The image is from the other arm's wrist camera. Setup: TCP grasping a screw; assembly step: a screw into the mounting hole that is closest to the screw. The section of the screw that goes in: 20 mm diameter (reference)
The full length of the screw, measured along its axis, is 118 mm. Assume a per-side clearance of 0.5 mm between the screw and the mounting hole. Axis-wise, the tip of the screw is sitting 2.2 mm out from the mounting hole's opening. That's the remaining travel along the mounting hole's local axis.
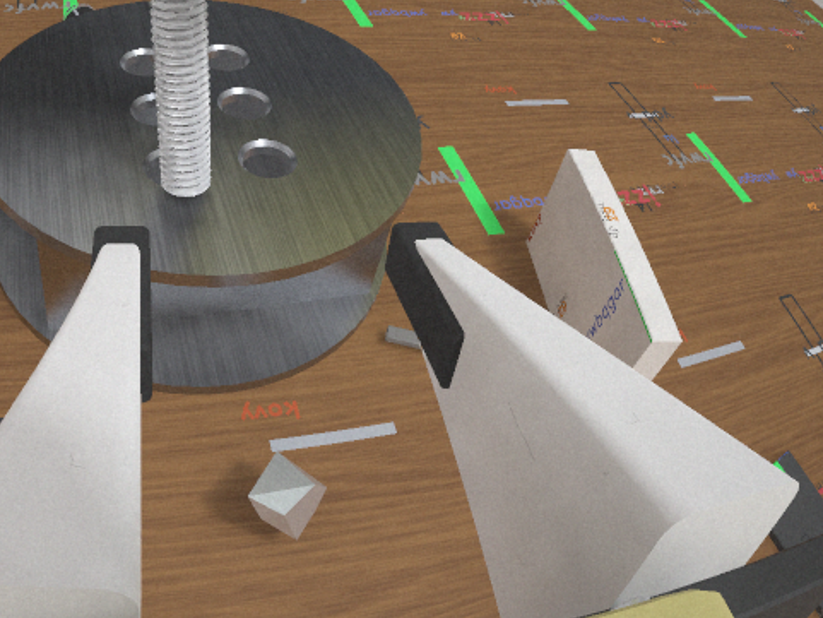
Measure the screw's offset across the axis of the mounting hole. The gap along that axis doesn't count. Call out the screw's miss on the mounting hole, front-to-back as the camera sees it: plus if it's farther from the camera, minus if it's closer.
-12.3 mm

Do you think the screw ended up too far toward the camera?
Yes

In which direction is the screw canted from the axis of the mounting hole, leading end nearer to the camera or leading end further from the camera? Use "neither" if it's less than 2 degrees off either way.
nearer

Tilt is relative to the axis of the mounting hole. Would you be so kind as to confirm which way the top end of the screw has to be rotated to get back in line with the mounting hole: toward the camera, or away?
Toward

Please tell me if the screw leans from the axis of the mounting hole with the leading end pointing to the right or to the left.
right

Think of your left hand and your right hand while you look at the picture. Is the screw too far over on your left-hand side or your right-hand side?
It's too far over on the right-hand side.

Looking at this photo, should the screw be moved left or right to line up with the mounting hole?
It should be moved left.
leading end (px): [186, 183]
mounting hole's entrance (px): [173, 166]
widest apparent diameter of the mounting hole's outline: 52 px
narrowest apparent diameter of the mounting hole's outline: 33 px
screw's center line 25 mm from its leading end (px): [184, 128]
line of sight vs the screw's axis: 54.6 degrees
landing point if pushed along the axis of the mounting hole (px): [185, 187]
